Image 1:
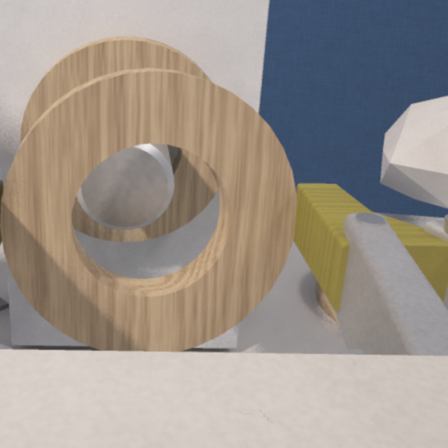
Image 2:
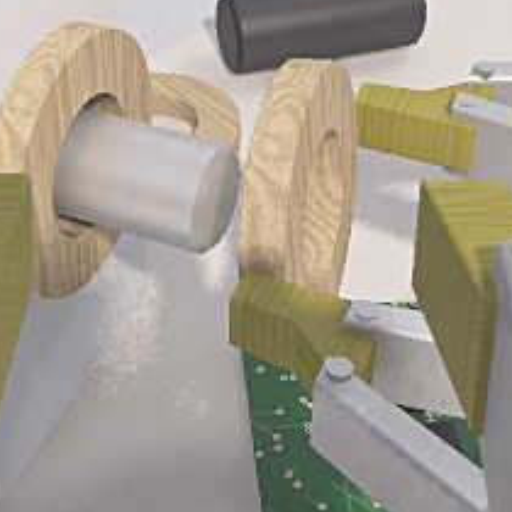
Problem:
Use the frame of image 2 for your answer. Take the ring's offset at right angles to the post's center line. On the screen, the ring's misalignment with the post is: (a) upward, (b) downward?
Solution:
(a) upward
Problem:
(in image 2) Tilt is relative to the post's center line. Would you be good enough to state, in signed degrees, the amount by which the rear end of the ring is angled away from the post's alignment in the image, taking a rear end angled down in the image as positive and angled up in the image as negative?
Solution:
-8°
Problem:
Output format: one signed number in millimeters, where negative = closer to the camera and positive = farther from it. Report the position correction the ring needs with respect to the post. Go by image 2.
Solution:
-4.0
